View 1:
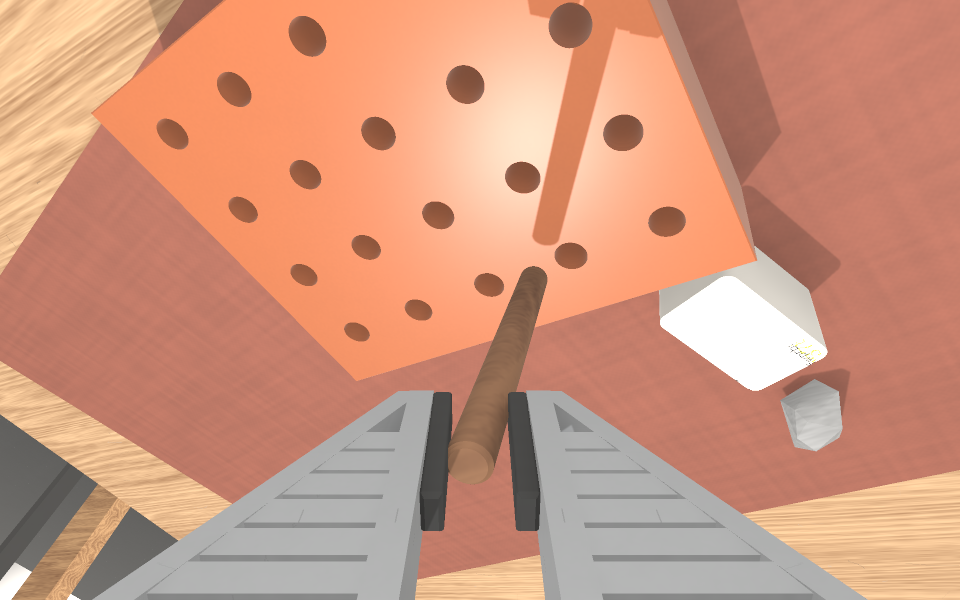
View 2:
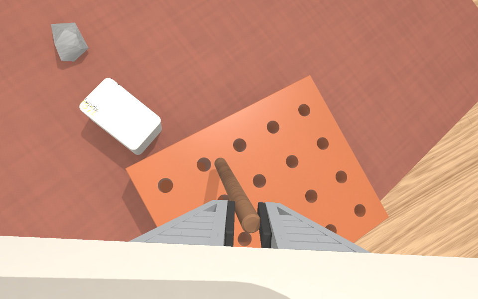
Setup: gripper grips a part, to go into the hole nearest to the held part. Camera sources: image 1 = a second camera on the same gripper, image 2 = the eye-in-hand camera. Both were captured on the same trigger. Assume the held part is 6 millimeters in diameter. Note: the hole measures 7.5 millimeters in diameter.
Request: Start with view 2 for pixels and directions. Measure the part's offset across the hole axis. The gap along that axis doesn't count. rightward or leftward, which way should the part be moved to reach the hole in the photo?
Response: leftward

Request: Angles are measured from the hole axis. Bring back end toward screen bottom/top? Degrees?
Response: Toward screen top, 21°

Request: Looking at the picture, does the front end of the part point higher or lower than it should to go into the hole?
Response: higher

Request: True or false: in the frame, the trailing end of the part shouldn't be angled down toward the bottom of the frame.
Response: True
